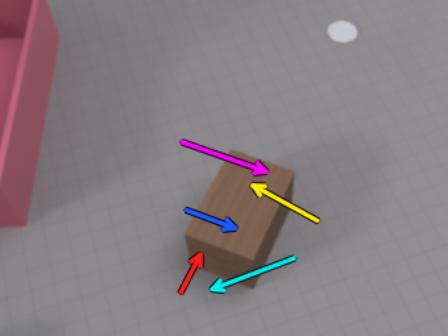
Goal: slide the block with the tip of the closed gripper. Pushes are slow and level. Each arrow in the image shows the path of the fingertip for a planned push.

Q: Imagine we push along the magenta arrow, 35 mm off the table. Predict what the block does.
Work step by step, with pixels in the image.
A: The push goes from [182, 142] to [265, 171].
In the image, it goes mostly right.
The center of mass is at [242, 218]. Projected to the push's height, it's at [241, 206].
The push's line passes above the center of mass.
Pushing right, above the center of mass, turns it clockwise.
Answer: It slides, and turns clockwise by about 35° (seen from above).
